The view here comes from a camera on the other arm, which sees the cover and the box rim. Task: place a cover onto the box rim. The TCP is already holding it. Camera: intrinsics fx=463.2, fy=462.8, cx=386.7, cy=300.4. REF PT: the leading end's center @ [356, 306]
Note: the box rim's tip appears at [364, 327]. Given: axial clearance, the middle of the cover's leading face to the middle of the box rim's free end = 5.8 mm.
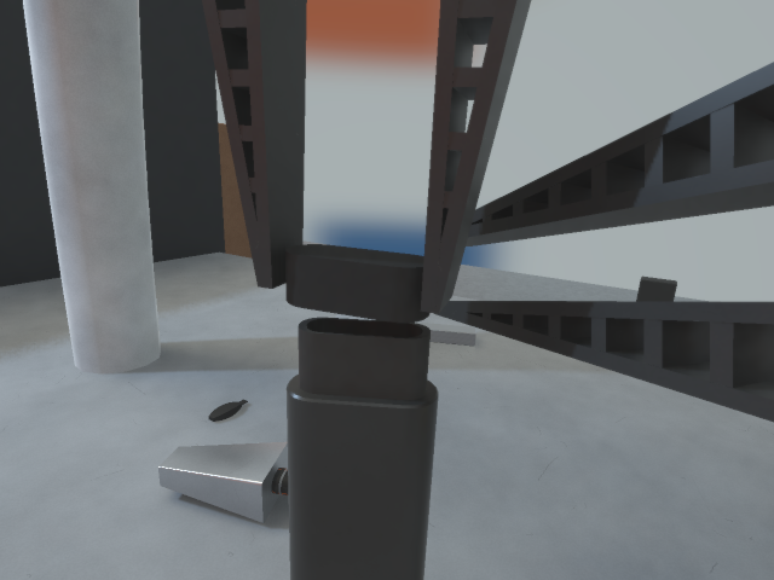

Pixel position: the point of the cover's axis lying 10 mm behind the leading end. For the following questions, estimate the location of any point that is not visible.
[357, 268]

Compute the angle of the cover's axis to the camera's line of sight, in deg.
72.3

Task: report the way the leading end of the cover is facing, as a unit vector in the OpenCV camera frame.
[-0.05, 0.96, 0.29]

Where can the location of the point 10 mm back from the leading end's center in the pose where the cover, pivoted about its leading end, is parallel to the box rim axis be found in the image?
[357, 268]

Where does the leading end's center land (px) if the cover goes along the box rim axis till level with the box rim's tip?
[356, 327]

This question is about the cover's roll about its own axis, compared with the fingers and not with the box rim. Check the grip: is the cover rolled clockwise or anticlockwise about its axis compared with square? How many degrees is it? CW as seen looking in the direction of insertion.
0.0°

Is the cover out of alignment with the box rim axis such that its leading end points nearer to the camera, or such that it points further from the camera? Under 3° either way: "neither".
neither

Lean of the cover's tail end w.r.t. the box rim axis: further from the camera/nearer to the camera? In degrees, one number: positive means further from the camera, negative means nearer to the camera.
-0.8

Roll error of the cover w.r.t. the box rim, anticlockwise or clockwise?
clockwise

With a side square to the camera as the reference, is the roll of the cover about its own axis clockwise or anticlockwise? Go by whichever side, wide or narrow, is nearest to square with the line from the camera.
clockwise
